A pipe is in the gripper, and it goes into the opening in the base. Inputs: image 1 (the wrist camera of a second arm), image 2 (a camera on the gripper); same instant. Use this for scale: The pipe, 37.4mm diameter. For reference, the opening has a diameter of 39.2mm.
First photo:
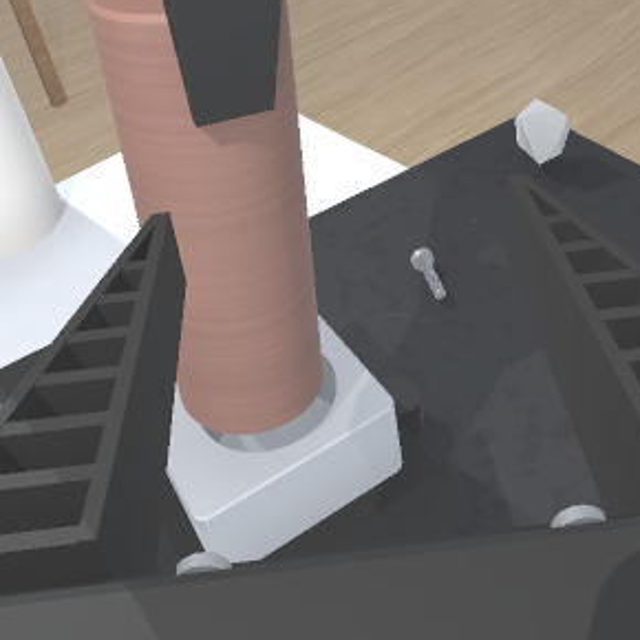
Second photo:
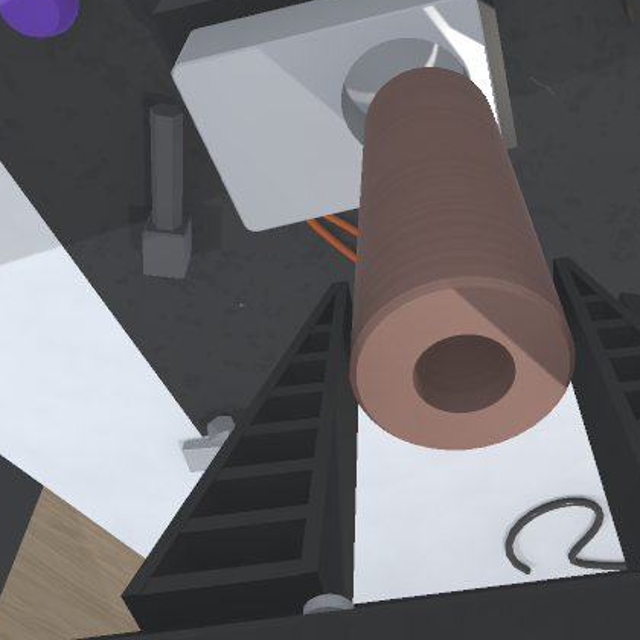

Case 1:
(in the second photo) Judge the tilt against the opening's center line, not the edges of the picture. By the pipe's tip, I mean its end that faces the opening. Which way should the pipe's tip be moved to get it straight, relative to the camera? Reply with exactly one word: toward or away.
toward

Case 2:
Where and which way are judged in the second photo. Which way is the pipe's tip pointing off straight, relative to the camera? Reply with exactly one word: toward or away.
away

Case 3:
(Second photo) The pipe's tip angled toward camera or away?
away

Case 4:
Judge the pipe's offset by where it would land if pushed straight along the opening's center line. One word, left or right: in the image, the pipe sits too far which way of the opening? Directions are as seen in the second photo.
right

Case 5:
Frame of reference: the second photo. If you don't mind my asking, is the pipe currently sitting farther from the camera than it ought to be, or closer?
farther

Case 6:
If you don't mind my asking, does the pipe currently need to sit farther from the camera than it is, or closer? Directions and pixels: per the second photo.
closer
